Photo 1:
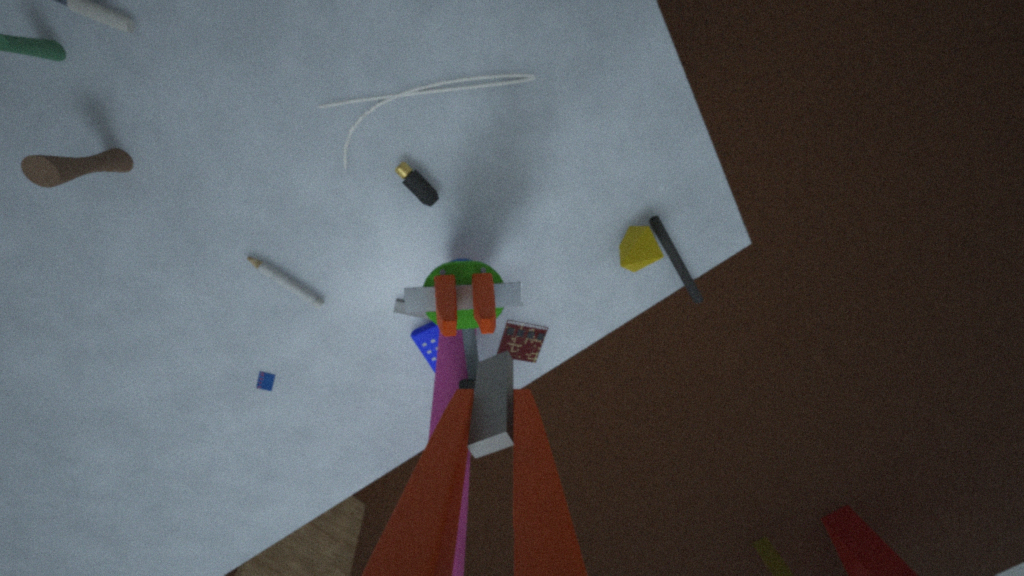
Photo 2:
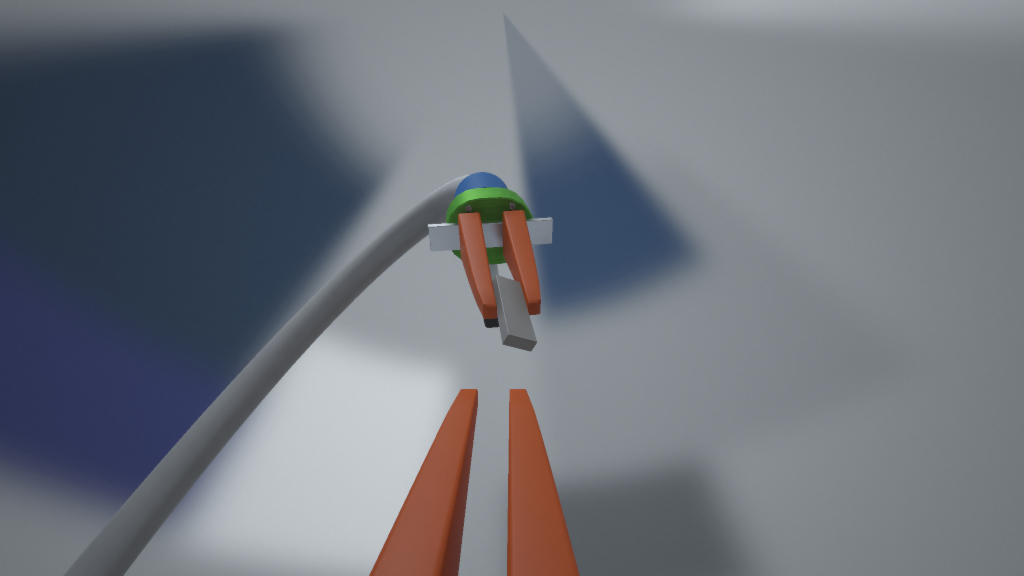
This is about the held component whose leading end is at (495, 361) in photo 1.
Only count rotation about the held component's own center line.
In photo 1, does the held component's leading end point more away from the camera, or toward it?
Away

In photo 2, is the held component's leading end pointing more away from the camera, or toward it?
Toward

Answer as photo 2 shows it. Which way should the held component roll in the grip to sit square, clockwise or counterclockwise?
Counterclockwise
